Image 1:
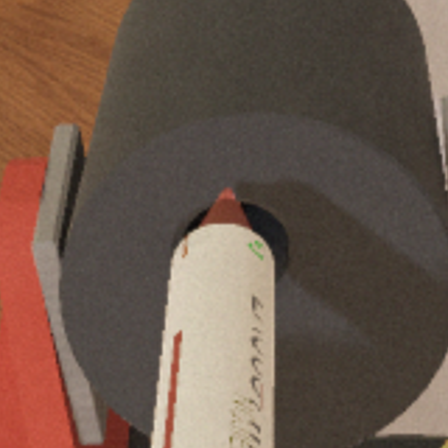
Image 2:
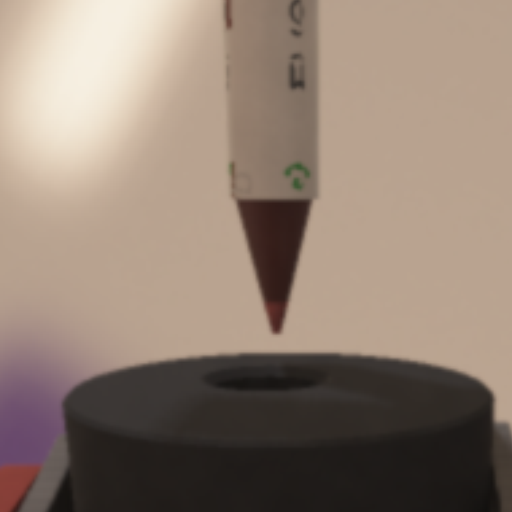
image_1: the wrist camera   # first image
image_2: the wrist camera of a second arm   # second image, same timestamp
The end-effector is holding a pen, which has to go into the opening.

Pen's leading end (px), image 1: (227, 193)
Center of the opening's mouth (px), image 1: (235, 256)
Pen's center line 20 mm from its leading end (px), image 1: (219, 325)
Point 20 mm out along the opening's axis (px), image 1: (225, 392)
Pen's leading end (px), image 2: (276, 333)
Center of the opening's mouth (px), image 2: (266, 377)
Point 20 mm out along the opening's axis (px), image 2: (258, 133)
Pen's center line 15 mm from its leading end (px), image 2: (273, 164)
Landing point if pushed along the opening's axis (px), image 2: (277, 361)
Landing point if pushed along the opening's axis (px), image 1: (228, 177)
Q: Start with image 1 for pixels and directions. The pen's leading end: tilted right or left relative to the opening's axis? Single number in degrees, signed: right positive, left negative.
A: -1
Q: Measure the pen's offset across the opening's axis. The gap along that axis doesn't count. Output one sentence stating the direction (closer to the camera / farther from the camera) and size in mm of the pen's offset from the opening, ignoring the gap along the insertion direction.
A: The pen is 7.7 mm closer to the camera.
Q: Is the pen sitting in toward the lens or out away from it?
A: in
